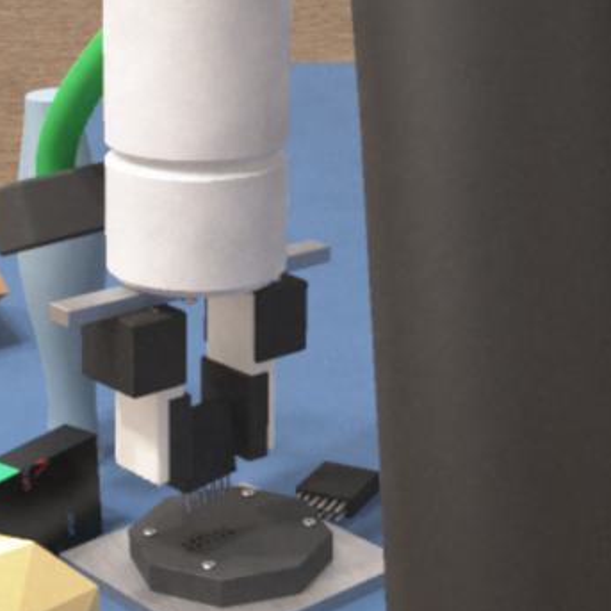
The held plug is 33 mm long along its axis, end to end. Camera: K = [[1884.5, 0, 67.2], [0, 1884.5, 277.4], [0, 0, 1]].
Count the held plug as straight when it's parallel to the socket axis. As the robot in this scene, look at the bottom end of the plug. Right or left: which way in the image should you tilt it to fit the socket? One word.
left

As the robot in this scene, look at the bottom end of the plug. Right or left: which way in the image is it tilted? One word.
right

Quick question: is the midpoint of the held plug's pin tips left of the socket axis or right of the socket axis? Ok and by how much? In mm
0 mm
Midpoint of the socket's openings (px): (207, 538)
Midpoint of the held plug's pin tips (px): (206, 500)
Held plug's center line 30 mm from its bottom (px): (197, 419)
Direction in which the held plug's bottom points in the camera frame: [0.12, 0.92, 0.36]

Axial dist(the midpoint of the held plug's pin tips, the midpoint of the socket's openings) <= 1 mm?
No
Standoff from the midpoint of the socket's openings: 14 mm
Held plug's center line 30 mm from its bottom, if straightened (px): (202, 417)
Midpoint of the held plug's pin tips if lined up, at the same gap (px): (206, 500)
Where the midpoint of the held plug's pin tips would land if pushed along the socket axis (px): (207, 538)
